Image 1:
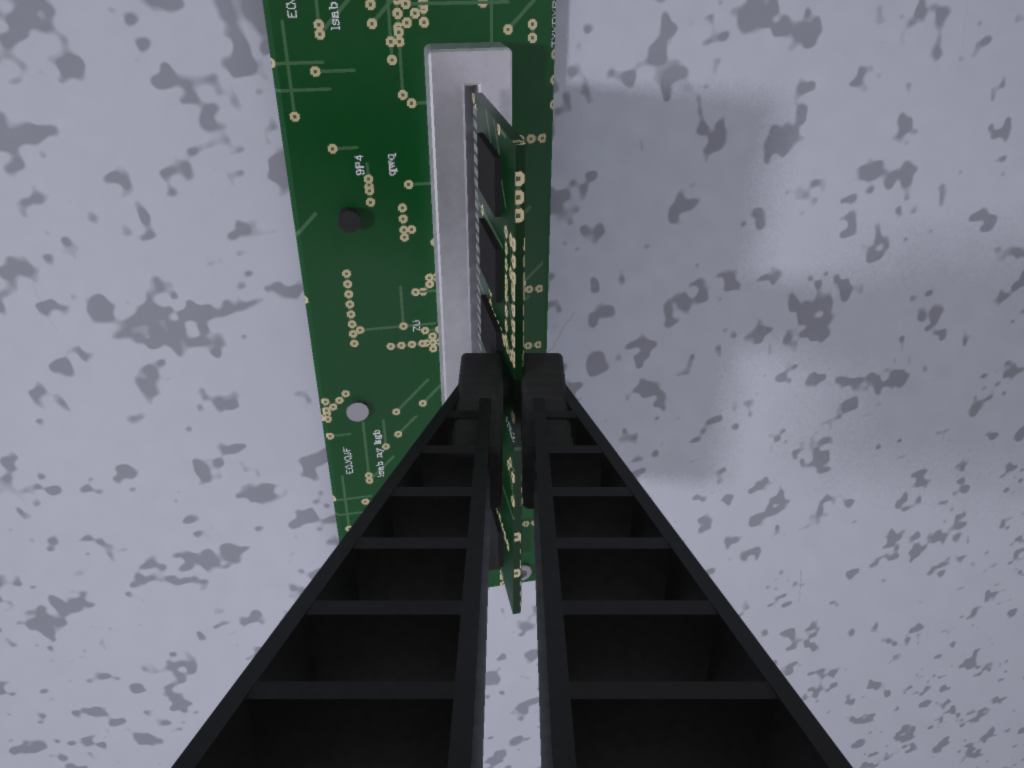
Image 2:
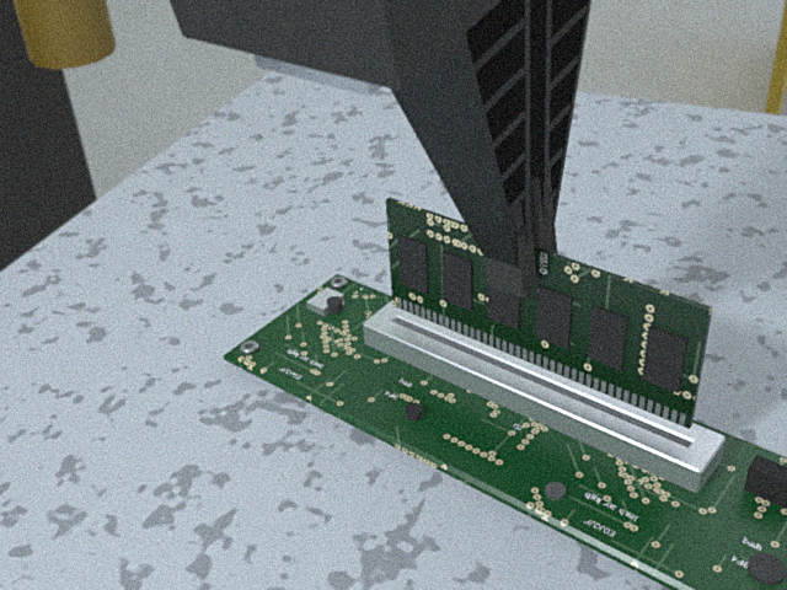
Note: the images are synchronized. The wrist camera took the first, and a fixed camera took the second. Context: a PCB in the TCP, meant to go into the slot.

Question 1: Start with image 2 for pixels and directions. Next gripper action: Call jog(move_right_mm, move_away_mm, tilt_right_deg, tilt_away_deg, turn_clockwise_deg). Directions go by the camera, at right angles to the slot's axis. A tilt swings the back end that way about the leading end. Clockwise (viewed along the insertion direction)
jog(0.0, -0.2, 0, 0, 0)
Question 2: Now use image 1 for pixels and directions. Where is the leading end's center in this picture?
(481, 325)
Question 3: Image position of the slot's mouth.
(476, 316)
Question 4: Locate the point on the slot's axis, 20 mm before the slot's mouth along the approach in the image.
(495, 364)
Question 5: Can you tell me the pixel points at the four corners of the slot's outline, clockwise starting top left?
(464, 94), (478, 93), (486, 485), (475, 486)
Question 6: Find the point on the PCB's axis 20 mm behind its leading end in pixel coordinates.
(501, 375)
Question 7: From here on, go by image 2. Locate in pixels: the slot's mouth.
(528, 374)
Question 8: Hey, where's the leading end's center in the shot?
(528, 360)
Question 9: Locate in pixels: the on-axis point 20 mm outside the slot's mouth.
(530, 311)
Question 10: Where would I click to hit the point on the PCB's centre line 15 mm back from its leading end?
(530, 313)
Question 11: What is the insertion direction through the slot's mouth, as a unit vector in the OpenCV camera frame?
[0.05, 0.82, 0.58]
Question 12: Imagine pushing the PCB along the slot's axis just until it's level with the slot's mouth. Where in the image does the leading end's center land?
(528, 374)
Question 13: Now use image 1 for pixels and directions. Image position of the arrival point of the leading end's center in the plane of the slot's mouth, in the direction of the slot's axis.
(477, 315)
